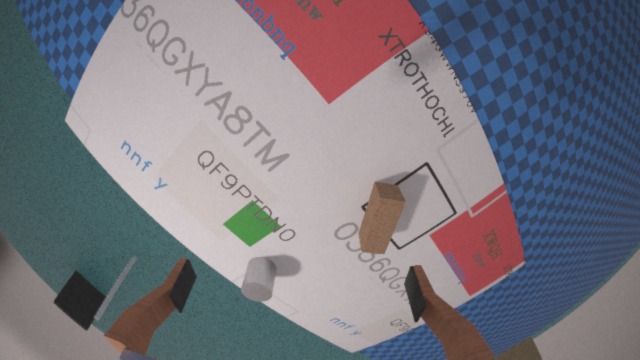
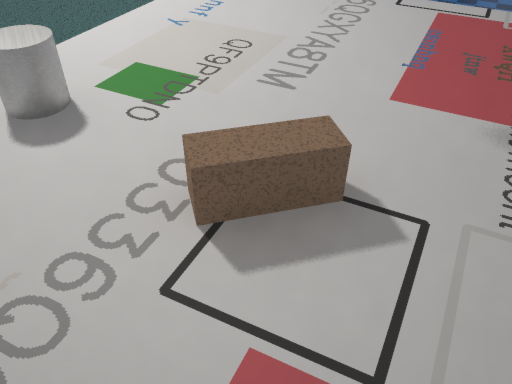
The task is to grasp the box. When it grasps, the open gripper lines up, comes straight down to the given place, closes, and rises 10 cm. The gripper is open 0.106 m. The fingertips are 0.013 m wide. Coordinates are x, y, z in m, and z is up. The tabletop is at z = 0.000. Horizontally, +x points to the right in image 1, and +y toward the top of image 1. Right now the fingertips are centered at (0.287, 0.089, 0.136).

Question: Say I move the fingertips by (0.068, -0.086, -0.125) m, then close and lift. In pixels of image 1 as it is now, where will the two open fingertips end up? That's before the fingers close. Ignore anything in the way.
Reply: (324, 239) and (421, 237)

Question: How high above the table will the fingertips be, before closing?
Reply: 0.011 m

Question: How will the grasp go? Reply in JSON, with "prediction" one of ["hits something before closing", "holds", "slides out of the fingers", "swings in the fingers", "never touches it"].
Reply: {"prediction": "holds"}

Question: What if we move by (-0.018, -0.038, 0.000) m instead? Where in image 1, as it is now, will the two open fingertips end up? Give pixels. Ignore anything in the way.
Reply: (187, 306) and (361, 318)

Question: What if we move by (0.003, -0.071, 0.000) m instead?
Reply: (231, 336) and (387, 340)

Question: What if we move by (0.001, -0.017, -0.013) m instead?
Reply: (211, 272) and (396, 277)

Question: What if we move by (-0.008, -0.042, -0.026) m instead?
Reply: (215, 281) and (372, 287)
